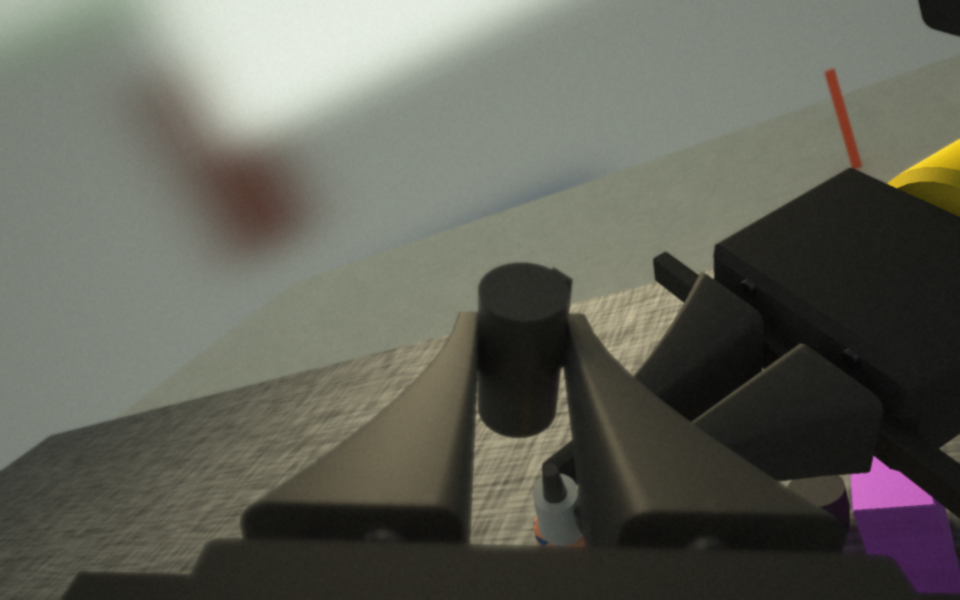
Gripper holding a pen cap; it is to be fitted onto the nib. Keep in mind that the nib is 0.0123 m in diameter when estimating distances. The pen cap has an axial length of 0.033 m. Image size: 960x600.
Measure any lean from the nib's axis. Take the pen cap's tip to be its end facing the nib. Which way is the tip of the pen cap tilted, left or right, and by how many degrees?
Left, 12 degrees
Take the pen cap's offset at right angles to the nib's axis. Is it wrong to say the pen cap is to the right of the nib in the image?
Yes
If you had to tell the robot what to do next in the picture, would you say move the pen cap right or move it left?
I'd say move it right.
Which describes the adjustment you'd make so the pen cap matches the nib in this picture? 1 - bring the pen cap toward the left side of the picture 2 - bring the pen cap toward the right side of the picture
2
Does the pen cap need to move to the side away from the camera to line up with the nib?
No
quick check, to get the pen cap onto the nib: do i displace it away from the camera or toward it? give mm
toward the camera, 0.7 mm
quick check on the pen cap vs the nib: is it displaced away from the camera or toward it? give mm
away from the camera, 0.7 mm
